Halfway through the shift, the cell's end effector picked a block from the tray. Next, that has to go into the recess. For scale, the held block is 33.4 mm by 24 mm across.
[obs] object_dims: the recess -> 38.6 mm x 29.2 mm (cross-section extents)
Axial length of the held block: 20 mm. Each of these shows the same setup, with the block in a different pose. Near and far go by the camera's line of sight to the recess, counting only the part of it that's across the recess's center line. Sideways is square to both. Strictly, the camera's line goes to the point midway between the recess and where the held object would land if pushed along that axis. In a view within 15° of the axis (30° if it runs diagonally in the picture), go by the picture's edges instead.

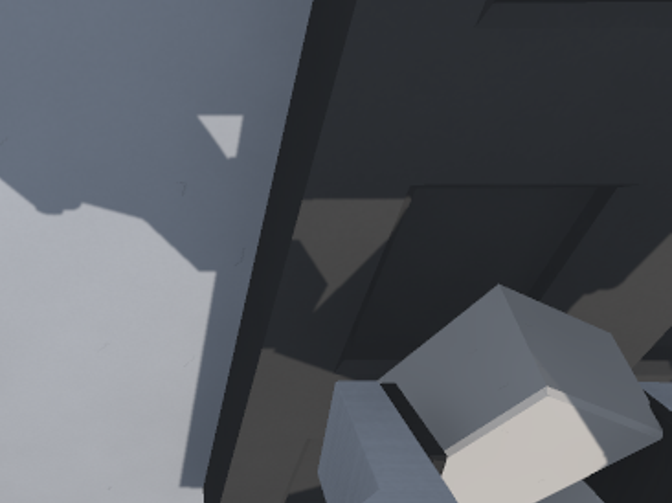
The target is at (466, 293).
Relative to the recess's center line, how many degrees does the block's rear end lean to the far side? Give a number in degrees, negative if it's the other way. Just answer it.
0
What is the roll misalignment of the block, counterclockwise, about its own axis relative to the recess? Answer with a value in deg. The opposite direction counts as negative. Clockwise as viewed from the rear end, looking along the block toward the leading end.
-26
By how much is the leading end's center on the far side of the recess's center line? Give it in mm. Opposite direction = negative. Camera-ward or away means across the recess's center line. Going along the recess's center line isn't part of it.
6.4

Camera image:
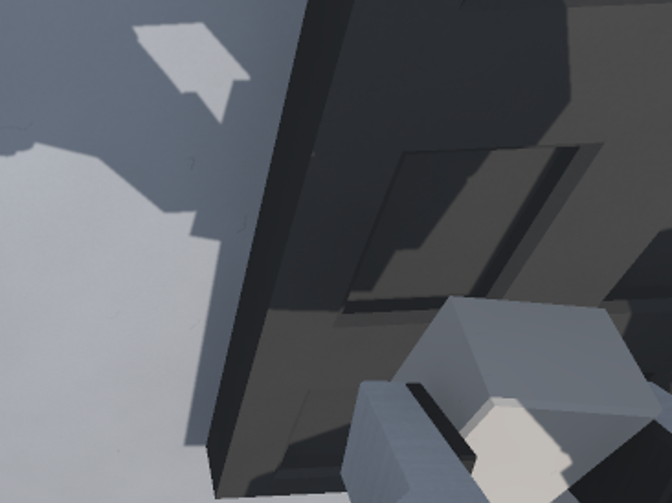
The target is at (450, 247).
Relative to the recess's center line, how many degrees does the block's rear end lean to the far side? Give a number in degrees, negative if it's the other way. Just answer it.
-4
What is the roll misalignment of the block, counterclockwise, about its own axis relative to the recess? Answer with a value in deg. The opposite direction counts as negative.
-6

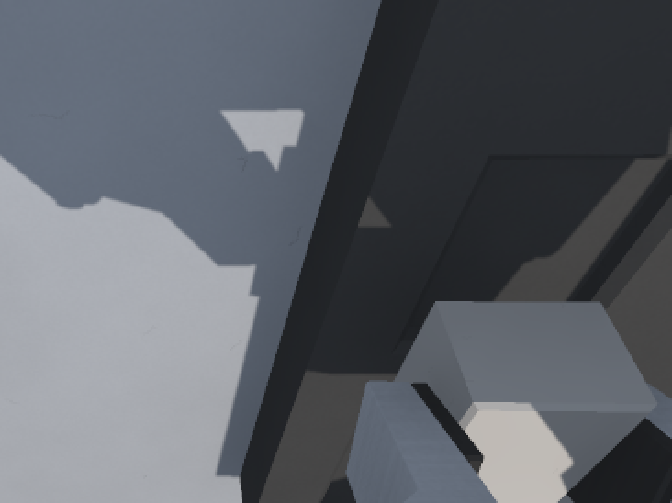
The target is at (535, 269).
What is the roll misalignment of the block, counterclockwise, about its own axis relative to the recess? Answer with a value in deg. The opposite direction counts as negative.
0
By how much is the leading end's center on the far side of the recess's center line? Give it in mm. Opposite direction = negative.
3.3

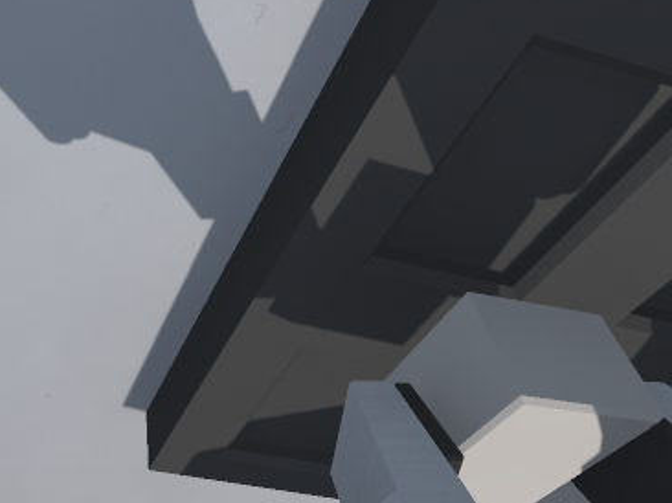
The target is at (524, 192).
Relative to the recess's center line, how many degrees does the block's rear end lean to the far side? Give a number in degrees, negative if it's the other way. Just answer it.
3
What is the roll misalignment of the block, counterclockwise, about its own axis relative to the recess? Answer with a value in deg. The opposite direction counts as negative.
0
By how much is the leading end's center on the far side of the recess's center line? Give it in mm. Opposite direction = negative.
11.7

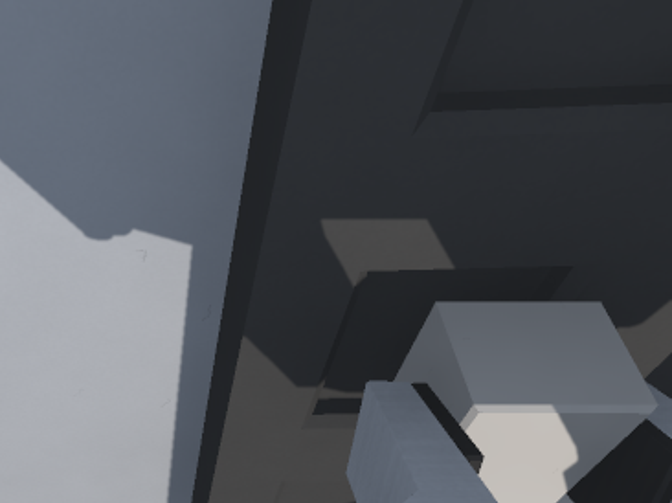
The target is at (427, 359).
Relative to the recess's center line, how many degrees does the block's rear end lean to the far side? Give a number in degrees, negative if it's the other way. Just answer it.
-2
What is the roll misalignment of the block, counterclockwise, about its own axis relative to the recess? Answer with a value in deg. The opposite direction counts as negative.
-2
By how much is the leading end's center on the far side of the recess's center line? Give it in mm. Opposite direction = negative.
5.0

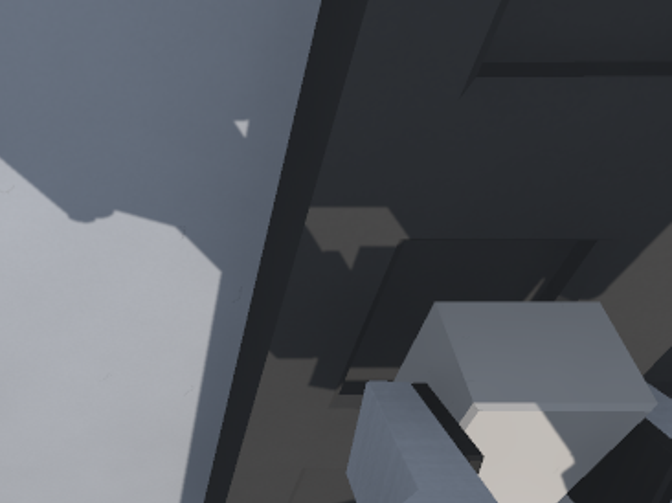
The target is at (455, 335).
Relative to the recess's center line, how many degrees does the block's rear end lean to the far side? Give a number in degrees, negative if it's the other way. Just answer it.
0
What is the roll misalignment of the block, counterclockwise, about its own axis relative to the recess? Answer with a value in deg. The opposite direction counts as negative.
0
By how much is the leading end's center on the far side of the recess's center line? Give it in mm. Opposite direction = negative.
0.0

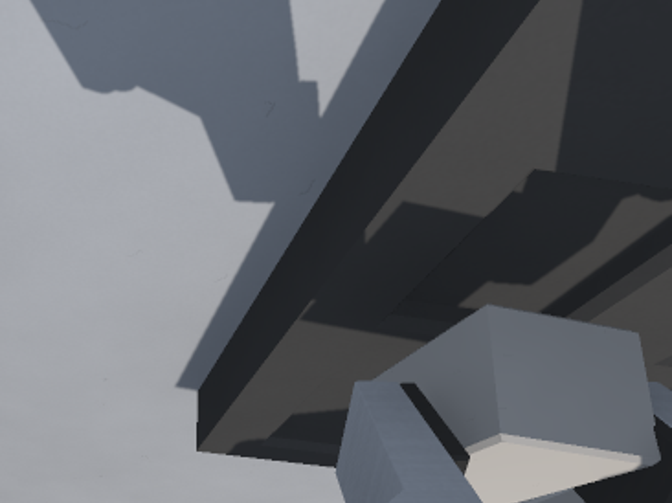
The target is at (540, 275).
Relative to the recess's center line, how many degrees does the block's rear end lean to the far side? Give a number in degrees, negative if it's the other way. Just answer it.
2
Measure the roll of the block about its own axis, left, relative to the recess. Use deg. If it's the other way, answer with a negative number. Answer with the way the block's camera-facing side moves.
-4
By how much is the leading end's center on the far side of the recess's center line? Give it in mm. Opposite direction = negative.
2.3

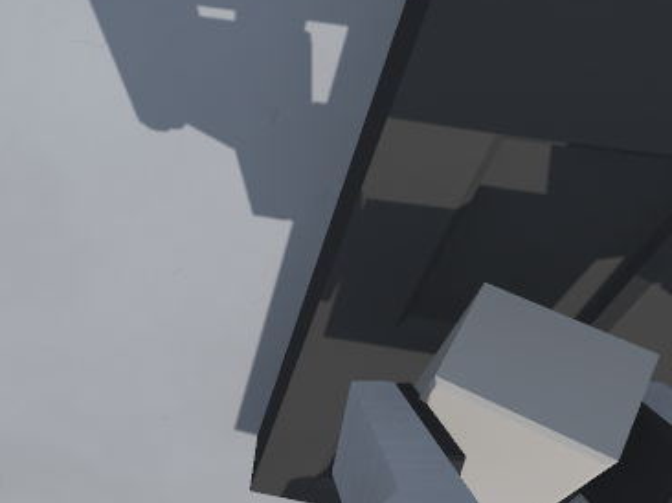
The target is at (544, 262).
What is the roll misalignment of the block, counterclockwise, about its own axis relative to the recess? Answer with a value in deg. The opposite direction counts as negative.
0
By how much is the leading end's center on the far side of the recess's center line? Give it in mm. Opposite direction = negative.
9.3
